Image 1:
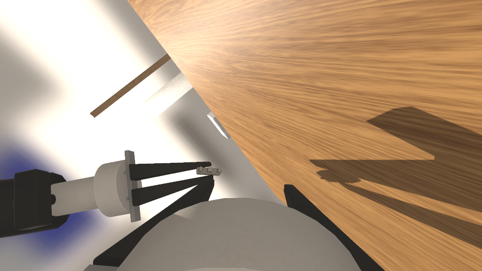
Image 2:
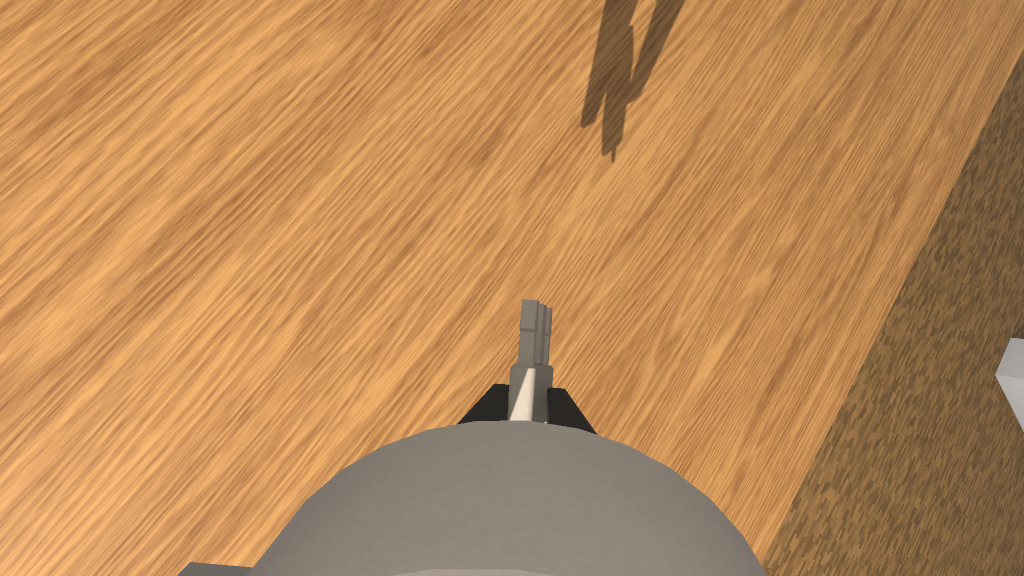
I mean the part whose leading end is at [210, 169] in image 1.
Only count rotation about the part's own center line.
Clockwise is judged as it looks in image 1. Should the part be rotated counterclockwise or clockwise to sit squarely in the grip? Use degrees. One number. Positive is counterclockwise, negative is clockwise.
13
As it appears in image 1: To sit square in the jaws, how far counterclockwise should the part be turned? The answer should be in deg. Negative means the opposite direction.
13
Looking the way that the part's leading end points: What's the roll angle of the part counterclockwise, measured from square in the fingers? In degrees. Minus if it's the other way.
13
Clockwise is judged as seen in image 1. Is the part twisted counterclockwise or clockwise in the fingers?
Clockwise
